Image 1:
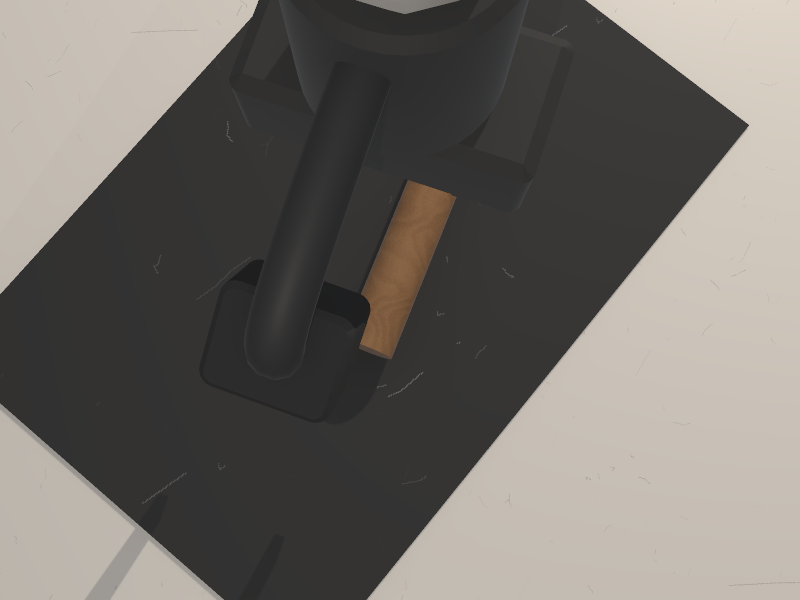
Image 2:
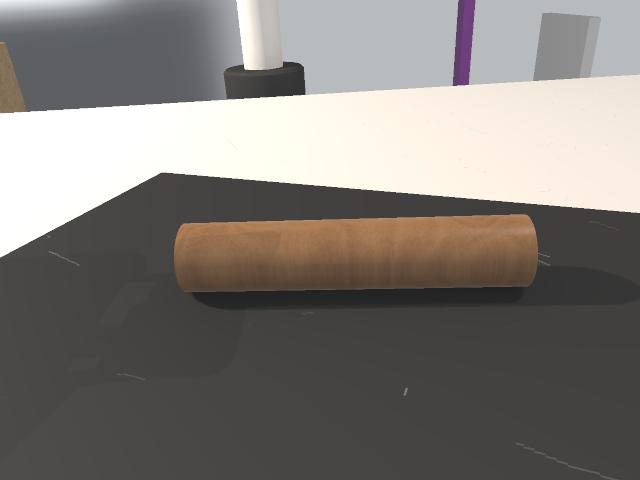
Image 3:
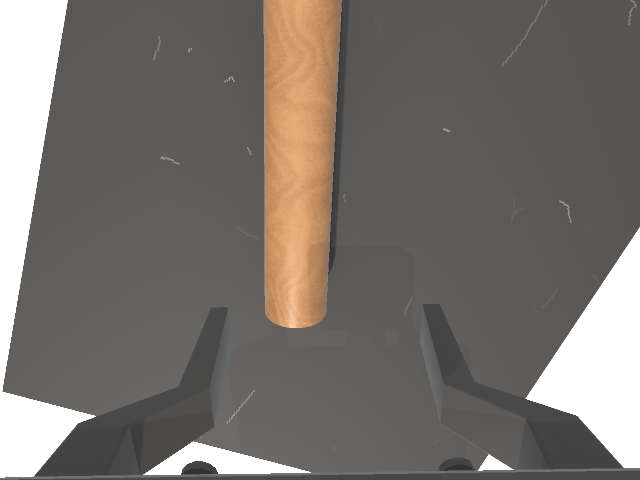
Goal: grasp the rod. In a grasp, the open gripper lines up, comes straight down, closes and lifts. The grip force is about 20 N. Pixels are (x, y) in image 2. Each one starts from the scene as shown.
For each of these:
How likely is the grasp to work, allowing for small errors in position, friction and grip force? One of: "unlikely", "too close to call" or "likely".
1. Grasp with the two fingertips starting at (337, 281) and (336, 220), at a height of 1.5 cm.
too close to call
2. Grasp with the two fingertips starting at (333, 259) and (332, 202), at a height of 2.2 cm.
unlikely
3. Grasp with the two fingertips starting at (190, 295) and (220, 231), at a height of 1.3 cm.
likely
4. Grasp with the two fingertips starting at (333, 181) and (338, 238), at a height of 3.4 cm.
unlikely
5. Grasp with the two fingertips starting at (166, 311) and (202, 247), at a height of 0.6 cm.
likely
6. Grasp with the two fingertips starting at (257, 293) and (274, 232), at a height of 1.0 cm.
likely
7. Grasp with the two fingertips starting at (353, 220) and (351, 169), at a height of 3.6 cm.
unlikely
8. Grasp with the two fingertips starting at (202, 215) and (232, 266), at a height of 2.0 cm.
unlikely
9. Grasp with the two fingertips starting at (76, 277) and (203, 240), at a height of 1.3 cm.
unlikely
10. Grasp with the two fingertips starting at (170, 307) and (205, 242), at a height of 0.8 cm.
likely
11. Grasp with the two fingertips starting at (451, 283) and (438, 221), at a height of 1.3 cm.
likely
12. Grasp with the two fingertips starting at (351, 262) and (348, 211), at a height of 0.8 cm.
unlikely
